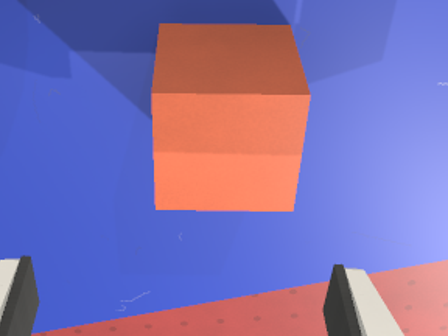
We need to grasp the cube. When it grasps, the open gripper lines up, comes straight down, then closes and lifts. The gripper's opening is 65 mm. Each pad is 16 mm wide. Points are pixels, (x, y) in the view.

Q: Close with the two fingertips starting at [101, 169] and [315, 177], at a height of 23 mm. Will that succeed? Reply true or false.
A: true
